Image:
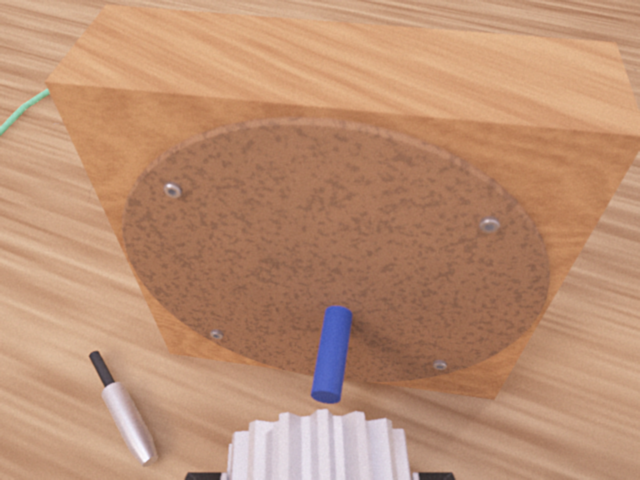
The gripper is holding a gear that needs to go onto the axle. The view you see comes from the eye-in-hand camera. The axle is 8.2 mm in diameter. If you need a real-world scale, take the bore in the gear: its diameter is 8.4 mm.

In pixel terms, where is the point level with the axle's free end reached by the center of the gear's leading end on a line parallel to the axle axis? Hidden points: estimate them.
[325, 397]

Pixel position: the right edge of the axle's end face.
[340, 400]

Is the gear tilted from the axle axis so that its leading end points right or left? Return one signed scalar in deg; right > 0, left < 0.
-11

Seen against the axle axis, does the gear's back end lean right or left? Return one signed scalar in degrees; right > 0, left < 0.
11

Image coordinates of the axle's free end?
[325, 397]

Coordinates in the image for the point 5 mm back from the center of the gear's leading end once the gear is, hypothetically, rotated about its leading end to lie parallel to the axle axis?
[315, 464]

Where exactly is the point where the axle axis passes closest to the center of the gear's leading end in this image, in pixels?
[318, 444]

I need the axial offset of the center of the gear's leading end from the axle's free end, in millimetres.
13

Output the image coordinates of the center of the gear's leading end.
[318, 444]
